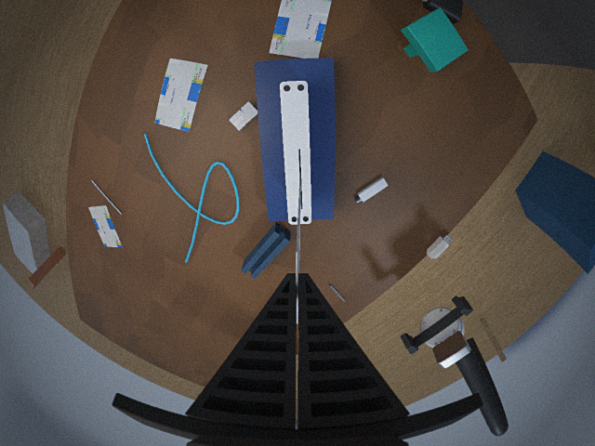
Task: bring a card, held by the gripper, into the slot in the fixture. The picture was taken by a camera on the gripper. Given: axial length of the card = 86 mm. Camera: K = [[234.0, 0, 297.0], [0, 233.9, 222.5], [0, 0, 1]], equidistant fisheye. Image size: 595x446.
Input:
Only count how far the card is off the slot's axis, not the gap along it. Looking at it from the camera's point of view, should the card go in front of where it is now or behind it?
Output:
front
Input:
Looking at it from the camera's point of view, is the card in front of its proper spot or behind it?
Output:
behind
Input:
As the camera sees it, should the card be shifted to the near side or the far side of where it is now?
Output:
the near side
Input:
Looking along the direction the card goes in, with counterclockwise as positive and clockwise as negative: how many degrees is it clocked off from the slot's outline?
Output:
-2°
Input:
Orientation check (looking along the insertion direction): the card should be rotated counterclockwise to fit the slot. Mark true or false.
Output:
True
